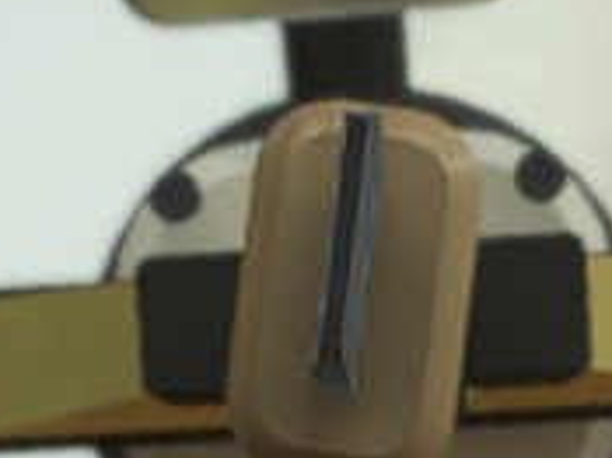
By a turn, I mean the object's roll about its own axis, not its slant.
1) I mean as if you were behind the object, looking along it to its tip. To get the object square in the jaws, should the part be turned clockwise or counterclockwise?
Clockwise
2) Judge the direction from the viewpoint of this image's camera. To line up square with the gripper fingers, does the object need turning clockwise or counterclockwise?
Counterclockwise
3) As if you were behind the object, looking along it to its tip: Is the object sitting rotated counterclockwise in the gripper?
Yes
